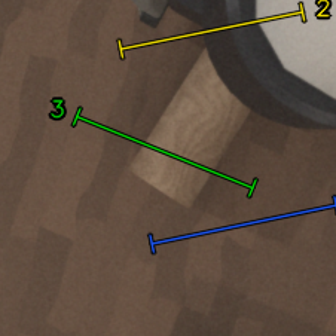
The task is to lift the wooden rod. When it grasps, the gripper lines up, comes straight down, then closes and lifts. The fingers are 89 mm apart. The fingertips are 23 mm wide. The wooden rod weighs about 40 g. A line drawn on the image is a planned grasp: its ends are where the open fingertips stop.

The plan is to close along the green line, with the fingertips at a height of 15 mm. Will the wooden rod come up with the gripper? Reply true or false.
true
